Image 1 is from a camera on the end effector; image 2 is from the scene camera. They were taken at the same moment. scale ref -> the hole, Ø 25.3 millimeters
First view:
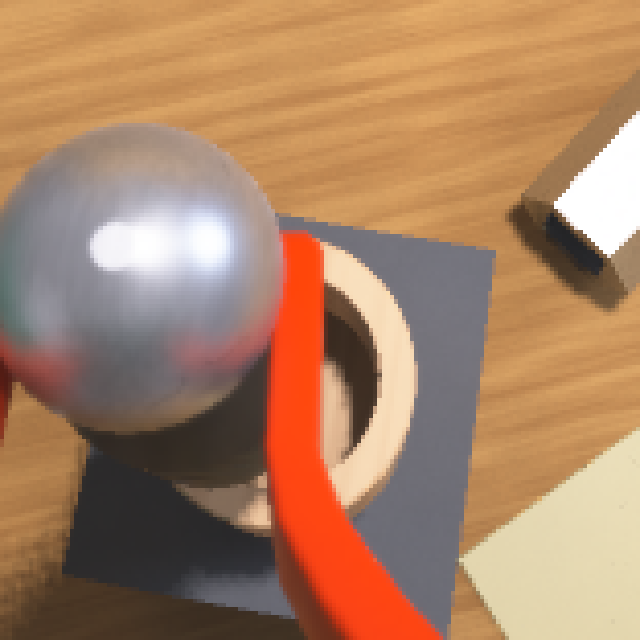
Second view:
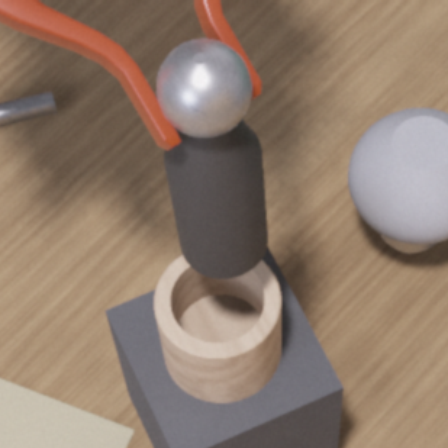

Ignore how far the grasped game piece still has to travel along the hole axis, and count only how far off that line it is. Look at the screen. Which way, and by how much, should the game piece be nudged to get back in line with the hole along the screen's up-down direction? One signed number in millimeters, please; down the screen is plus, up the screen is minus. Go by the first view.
-3 mm
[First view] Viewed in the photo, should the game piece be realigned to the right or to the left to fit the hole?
Right
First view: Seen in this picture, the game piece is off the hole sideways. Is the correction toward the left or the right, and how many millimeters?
Toward the right, 5 mm
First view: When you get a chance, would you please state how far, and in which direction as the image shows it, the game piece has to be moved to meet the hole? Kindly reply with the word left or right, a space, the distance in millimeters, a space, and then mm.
right 5 mm
